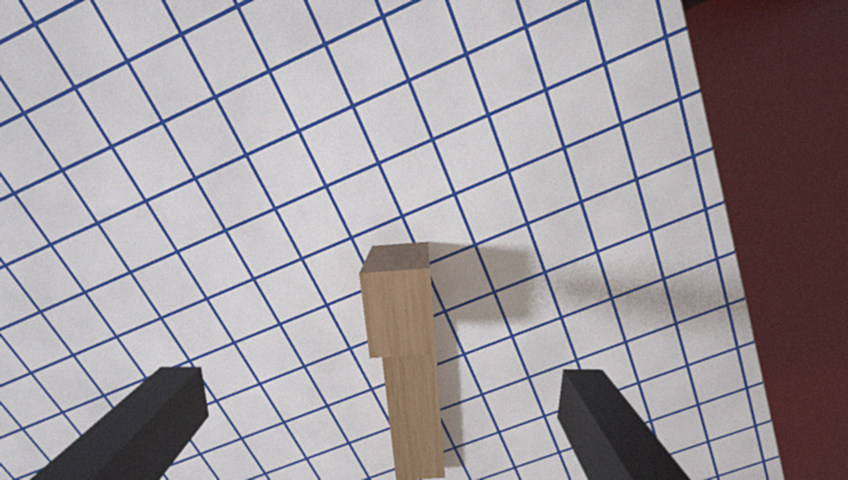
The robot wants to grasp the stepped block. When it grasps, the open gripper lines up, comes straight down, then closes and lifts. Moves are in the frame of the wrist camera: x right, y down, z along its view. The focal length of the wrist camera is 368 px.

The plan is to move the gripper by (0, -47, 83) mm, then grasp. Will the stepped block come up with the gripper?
No

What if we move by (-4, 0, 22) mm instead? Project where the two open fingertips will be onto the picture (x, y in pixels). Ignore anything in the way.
(232, 363) and (523, 365)

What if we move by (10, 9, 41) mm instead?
(292, 371) and (546, 373)

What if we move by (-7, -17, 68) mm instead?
(276, 294) and (491, 296)

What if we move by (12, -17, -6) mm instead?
(238, 337) and (609, 340)

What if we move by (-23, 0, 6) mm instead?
(145, 381) and (479, 383)

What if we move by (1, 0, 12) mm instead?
(231, 374) and (546, 376)
